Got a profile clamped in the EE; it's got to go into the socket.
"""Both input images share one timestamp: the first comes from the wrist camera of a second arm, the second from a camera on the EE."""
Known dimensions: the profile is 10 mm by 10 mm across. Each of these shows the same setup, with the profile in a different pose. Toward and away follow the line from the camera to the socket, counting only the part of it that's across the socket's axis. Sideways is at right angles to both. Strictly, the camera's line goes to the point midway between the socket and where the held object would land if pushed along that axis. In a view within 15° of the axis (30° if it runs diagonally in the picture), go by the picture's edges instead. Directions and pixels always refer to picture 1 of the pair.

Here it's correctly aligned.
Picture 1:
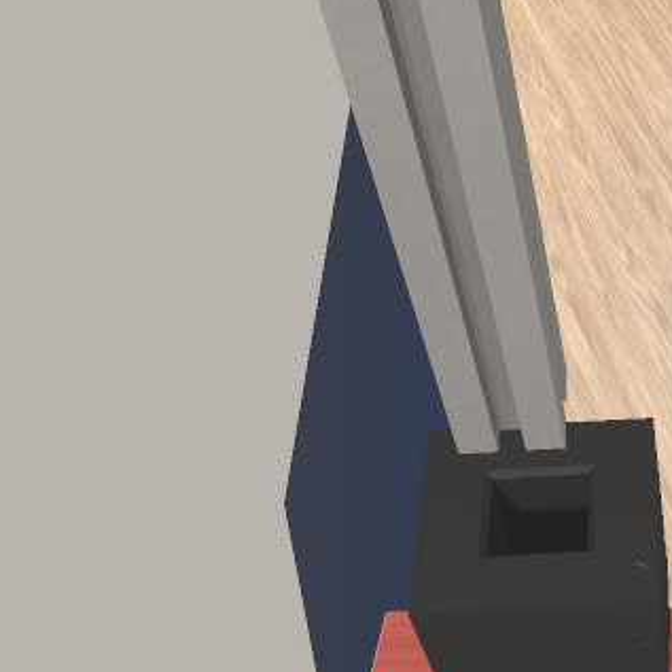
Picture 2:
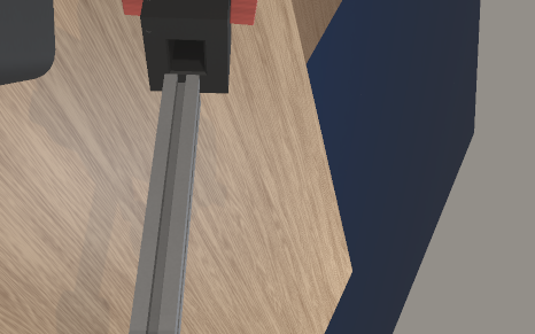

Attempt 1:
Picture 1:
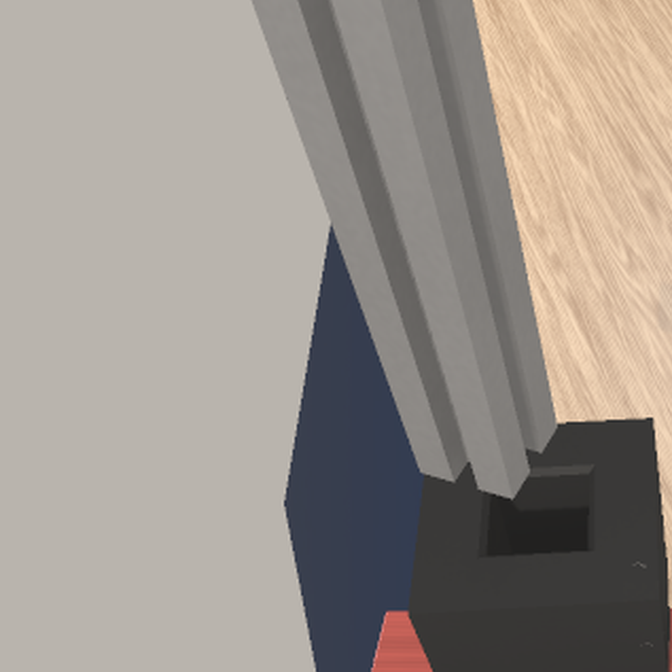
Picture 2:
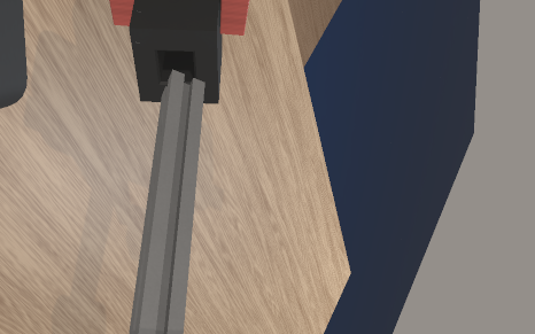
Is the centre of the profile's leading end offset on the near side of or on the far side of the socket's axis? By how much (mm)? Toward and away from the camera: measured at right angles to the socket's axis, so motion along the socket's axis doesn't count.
0.5 mm to the near side
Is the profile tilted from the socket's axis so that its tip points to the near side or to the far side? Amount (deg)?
0°
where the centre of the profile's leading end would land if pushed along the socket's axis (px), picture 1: (509, 520)

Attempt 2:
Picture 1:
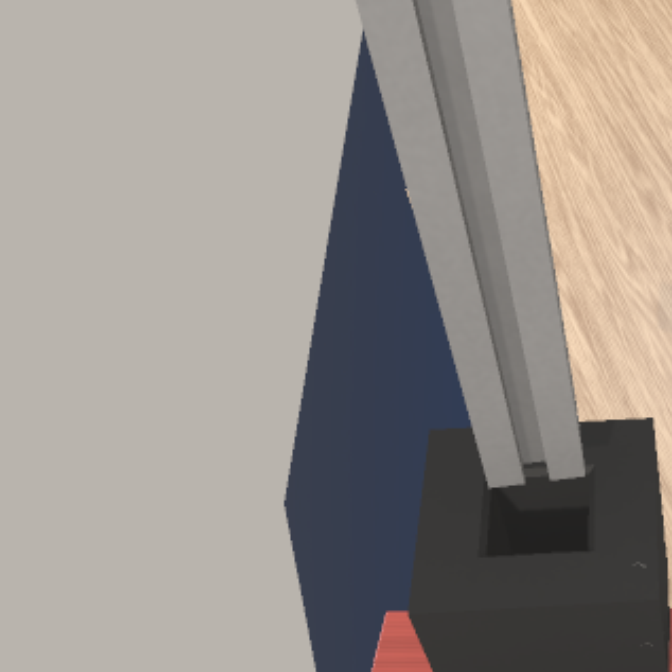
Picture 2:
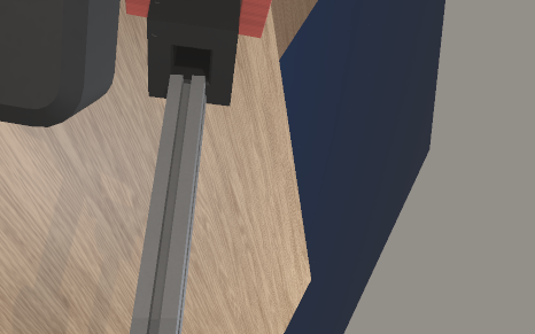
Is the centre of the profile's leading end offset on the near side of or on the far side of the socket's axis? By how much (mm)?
4.5 mm to the far side
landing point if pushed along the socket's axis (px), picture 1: (541, 477)

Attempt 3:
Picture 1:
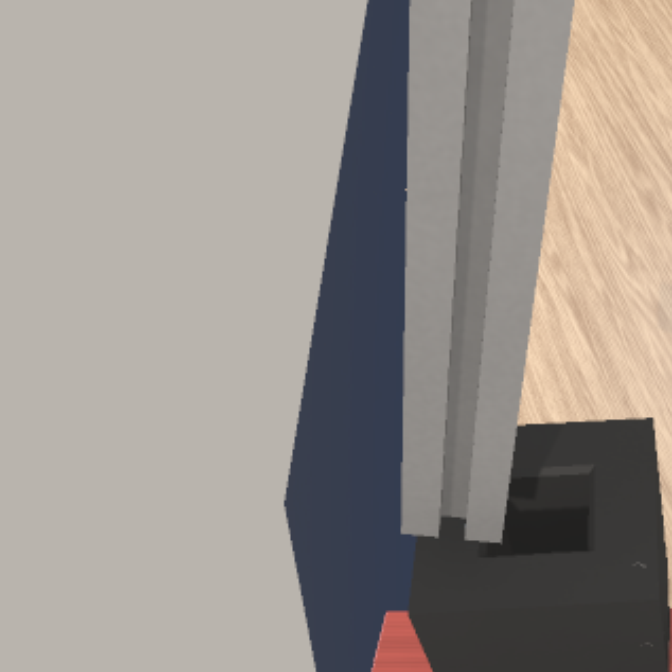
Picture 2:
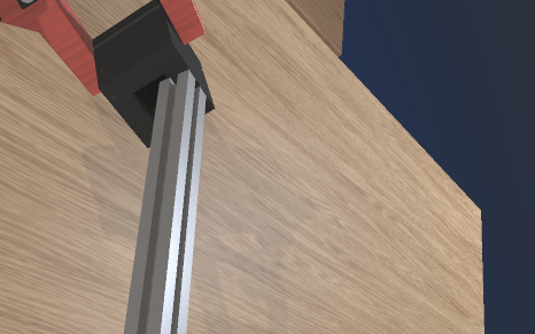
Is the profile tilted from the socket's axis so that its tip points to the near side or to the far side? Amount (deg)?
5° to the far side
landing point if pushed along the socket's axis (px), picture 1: (460, 516)

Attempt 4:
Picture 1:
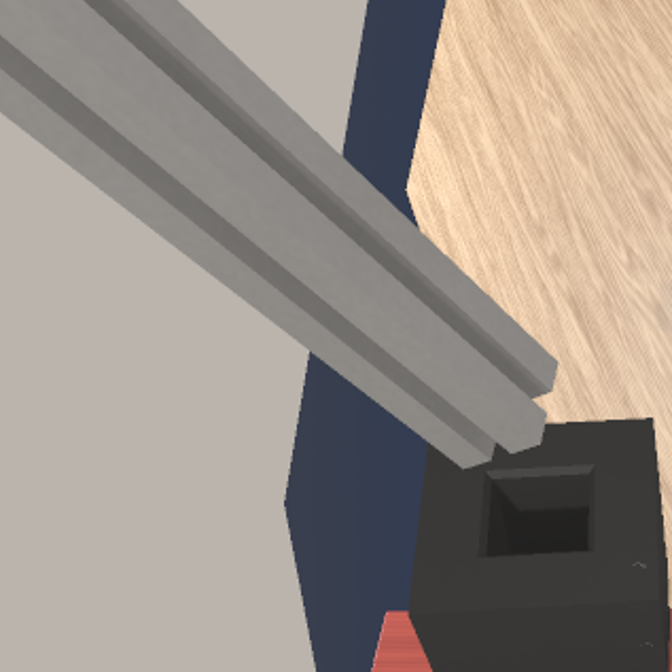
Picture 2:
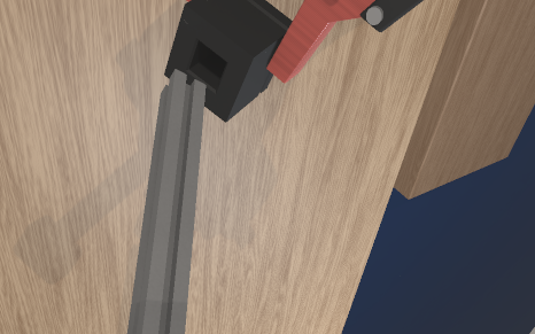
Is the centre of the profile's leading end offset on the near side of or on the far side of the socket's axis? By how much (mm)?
1.6 mm to the far side
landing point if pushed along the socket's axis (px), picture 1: (531, 500)

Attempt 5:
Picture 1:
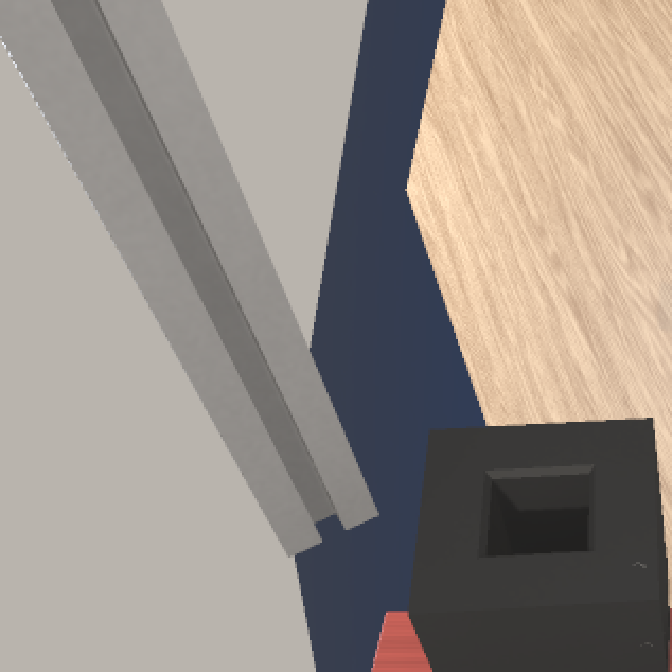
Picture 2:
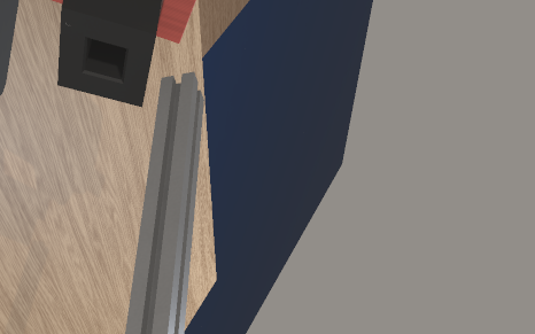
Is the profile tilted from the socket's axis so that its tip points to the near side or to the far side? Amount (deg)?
0°
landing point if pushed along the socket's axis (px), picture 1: (321, 515)
